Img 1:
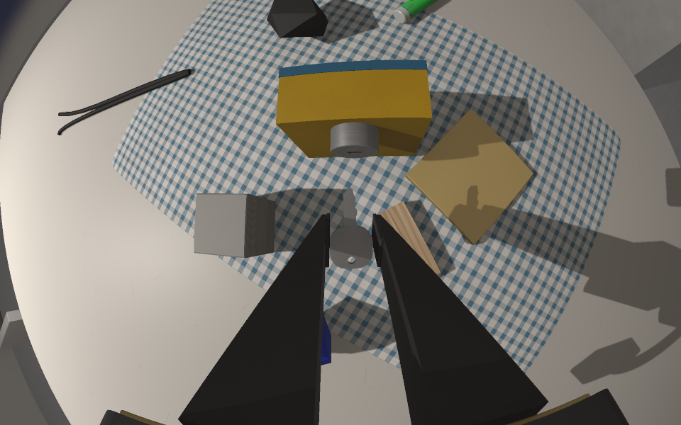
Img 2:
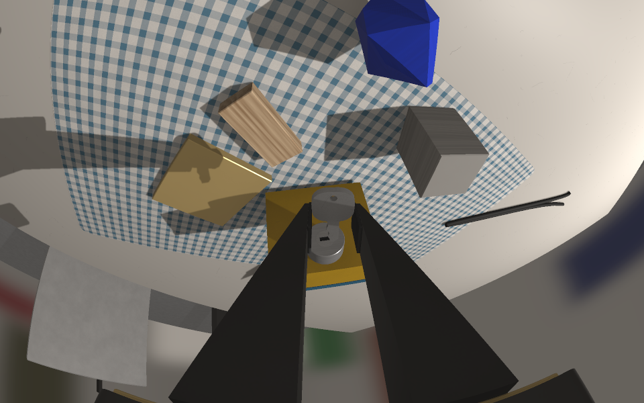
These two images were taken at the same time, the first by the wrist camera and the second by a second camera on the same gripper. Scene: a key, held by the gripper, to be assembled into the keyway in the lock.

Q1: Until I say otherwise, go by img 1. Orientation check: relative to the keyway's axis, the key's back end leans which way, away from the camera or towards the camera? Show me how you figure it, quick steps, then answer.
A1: If it were straight, the key would be seen about 82° from end-on
It's seen about 89° from end-on
Its back end leans 89 - 82 = 7° away from the camera, so its tip points towards the camera
=> away

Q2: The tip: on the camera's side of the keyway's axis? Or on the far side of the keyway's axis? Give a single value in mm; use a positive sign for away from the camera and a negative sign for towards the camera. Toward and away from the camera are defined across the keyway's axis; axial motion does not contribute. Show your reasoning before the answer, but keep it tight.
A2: Img 1: tip at (350, 188), keyway at (354, 152)
Img 2: tip at (332, 239), keyway at (325, 238)
Let g be the gap along the axis, d the offset away from img 1's camera, and s the offset to the right in img 1
s ≈ -2.7 mm
In img 1 it looks 18.9 mm out along the axis: 0.96 g + 0.27 d = 18.9
In img 2 it looks -0.6 mm out along the axis: 0.49 g + 0.86 d - 0.1 s = -0.6
Solving: g = 23.8 mm, d = -14.6 mm
=> -14.6

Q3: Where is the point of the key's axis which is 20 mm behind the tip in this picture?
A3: (350, 226)

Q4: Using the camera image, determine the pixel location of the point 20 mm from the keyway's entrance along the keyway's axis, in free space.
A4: (354, 185)

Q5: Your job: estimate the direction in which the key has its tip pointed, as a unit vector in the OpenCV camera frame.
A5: [-0.02, -1.00, -0.06]

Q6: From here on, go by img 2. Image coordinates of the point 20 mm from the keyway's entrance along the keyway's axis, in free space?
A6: (325, 223)

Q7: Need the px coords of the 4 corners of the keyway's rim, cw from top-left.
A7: (319, 237), (330, 236), (331, 239), (320, 241)

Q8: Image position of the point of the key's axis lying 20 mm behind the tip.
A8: (332, 218)

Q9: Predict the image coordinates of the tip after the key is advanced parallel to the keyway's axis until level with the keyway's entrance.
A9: (330, 256)

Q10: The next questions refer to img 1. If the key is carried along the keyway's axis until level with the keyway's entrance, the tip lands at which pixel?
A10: (349, 145)
